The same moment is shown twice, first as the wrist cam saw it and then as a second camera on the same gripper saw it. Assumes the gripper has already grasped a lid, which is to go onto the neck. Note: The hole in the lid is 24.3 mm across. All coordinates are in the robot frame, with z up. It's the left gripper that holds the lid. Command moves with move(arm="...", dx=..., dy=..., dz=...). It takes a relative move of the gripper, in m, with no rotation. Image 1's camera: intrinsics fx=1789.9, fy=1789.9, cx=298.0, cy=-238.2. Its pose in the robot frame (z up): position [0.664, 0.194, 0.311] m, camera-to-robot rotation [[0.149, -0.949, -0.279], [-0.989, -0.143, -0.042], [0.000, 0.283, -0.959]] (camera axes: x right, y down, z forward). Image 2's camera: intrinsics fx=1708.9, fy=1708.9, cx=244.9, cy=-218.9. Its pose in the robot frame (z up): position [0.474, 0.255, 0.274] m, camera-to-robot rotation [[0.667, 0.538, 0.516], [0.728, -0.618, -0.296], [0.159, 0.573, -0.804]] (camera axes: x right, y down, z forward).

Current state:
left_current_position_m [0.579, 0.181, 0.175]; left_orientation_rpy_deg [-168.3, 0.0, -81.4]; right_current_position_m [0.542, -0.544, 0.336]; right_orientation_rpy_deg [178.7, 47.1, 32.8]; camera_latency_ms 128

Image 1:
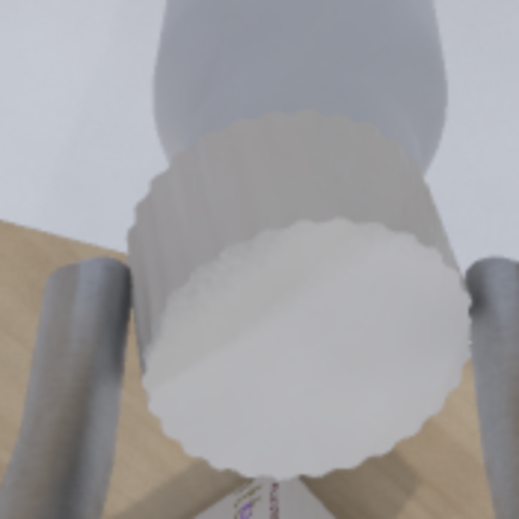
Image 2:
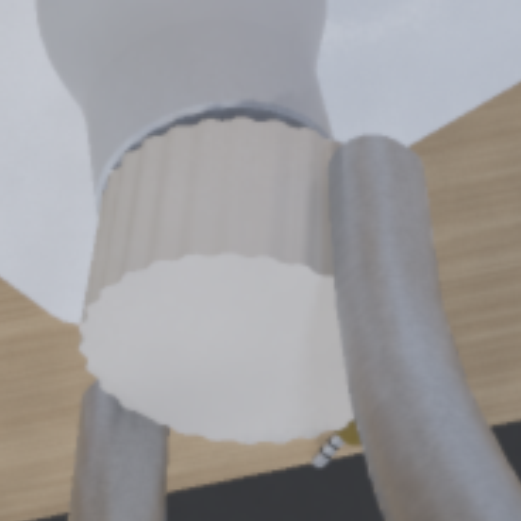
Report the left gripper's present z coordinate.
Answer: 0.175

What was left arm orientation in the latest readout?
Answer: [-168.3, 0.0, -81.4]

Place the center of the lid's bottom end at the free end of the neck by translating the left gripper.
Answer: move(arm="left", dx=-0.001, dy=-0.002, dz=-0.004)
